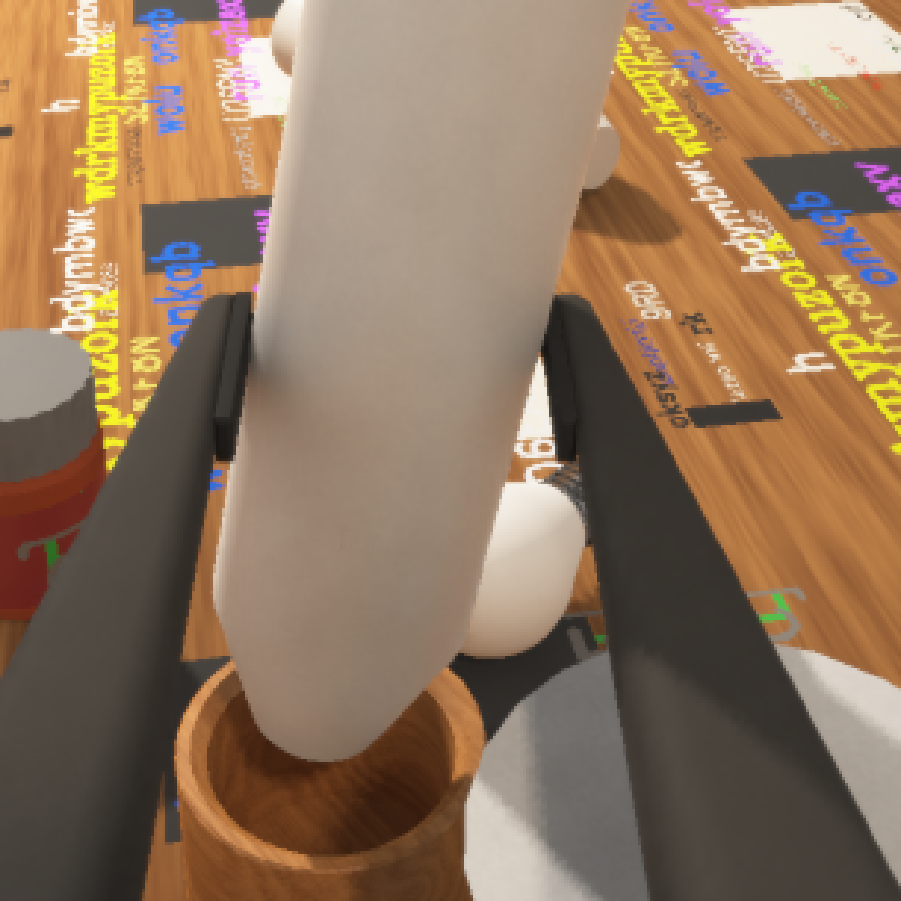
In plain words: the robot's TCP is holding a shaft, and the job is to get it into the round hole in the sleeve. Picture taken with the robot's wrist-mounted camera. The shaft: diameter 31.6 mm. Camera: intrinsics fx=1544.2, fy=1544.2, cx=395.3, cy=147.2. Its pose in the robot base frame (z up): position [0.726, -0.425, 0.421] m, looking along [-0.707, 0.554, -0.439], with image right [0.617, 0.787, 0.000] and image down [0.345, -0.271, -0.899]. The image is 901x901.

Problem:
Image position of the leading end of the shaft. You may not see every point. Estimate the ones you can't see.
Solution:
(318, 707)

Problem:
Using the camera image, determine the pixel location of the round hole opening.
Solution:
(331, 738)

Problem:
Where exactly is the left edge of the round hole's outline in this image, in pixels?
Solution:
(205, 744)

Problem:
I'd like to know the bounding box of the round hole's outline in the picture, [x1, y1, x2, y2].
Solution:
[206, 647, 456, 843]

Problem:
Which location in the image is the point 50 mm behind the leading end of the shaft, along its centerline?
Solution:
(384, 390)

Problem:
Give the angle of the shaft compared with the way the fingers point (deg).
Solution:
89°

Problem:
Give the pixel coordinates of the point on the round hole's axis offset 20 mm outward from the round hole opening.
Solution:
(328, 619)

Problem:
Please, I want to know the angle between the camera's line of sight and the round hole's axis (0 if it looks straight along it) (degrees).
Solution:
43°

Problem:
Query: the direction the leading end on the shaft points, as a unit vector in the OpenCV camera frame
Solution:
[-0.17, 0.88, 0.45]

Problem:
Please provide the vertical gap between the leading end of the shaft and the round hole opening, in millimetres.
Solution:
5 mm

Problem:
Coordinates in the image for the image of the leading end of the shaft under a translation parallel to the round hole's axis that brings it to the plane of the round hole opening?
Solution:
(319, 738)

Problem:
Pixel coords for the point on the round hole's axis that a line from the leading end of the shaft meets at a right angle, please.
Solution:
(330, 707)

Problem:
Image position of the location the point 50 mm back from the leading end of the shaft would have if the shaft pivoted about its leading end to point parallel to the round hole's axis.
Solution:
(308, 380)

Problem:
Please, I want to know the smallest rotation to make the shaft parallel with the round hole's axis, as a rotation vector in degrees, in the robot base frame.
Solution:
[7, -7, 0]

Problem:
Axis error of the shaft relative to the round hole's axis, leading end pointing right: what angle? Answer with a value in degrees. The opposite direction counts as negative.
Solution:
-10

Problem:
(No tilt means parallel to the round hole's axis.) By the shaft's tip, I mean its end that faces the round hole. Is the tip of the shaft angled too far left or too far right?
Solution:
Too far left

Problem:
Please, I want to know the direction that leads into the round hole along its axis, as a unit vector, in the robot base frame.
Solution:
[0.00, 0.00, -1.00]

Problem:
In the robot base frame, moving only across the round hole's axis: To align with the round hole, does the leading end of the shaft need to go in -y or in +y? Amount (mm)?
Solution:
+y, 1 mm

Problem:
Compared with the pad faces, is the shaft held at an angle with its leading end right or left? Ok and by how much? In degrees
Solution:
Left, 10°

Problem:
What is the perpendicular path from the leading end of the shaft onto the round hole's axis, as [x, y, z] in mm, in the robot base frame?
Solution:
[1.0, 1.2, 0.0]

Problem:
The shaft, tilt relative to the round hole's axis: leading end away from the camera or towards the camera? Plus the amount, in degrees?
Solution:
Away, 2°

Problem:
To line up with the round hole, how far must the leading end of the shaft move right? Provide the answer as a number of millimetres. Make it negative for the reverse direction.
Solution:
2

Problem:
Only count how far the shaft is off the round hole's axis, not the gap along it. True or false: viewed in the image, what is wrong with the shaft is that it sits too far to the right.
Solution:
False

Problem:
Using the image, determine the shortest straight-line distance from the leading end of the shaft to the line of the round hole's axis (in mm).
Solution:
2 mm
